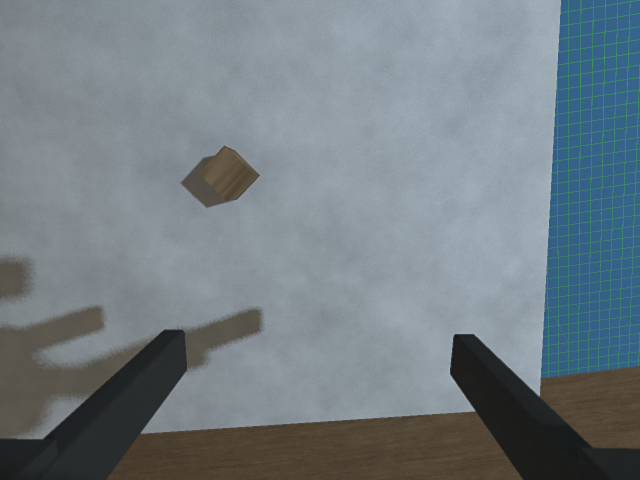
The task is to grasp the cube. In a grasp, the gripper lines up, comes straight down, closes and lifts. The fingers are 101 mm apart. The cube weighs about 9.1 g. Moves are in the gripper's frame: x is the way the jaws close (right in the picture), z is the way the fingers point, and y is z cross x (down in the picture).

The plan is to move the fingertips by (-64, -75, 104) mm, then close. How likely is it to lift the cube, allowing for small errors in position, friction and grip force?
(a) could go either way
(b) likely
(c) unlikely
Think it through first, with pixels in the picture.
Open fingertips: (153, 166) and (301, 168)
Their height above the table: 13 mm
Way in: clear.
The fingers overlap it by 12 mm from their tips.
Width at the pads: 34 mm
Once gripped, the pads press on it head-on.
Weight: about 9.1 g
Center of mass: (231, 174), 4 mm horizontally from the middle of where it's gripped
The pads can hold that.
Answer: b

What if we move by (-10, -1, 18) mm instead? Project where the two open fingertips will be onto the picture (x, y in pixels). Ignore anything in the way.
(181, 327) and (410, 330)
